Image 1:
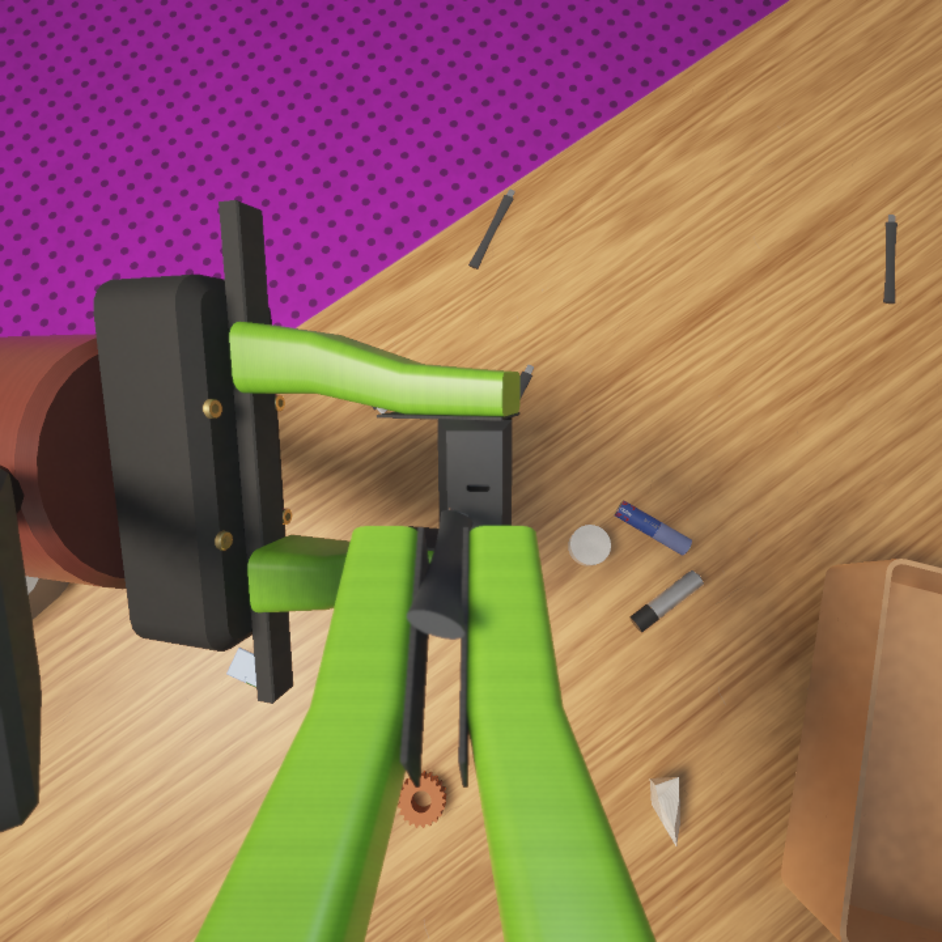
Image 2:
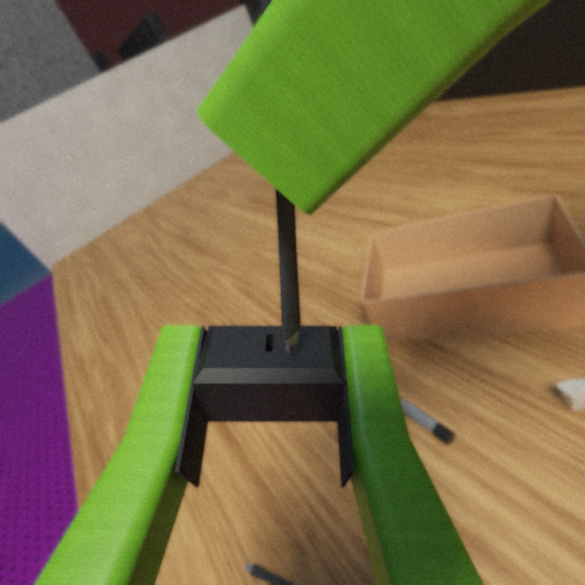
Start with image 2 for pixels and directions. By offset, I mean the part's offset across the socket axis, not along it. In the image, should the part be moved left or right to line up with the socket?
Left

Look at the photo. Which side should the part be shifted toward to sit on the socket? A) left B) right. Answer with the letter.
A

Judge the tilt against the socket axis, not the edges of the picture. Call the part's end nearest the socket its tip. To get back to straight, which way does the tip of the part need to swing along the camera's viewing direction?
Away from the camera

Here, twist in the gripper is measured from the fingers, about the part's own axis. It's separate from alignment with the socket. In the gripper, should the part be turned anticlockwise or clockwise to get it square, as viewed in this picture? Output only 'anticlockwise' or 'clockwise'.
anticlockwise

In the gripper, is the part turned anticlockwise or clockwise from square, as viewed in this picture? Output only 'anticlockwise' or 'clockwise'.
clockwise

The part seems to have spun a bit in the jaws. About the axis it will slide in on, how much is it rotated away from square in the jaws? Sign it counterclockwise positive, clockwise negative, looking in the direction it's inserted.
-21°

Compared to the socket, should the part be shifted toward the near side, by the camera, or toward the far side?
Toward the far side, 4.7 mm.

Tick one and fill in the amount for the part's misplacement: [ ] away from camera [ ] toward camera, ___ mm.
Toward camera, 4.7 mm

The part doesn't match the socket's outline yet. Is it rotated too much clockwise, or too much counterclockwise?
It's rotated too much clockwise.
